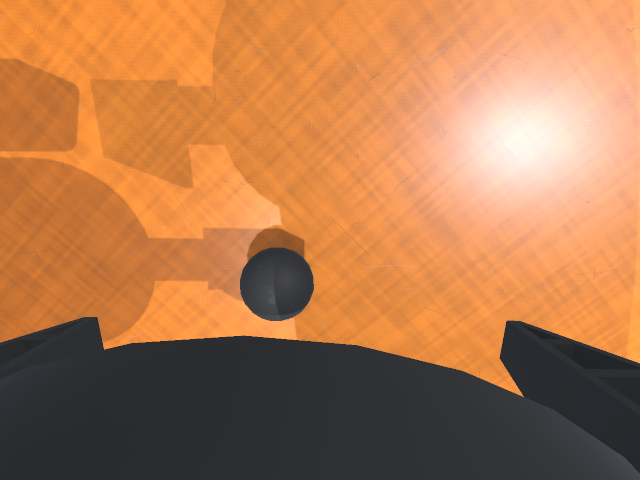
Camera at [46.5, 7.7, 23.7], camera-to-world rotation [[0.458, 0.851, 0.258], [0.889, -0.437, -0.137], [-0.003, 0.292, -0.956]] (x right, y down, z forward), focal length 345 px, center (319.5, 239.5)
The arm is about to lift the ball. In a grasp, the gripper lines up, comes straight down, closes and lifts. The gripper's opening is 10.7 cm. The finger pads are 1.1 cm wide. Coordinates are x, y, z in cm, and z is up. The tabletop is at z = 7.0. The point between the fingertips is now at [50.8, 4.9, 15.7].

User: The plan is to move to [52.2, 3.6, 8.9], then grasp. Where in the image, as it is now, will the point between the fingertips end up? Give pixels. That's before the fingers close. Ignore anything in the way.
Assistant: [298, 290]

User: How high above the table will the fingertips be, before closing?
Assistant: 1.9 cm

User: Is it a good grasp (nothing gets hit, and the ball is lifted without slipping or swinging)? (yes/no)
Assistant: yes

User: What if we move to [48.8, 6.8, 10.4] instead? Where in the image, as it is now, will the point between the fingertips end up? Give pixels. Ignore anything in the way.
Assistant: [326, 201]

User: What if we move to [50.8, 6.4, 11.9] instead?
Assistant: [343, 263]

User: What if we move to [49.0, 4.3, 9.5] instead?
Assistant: [277, 228]

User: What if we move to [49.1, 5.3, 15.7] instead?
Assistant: [283, 280]

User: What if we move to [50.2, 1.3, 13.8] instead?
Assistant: [198, 333]
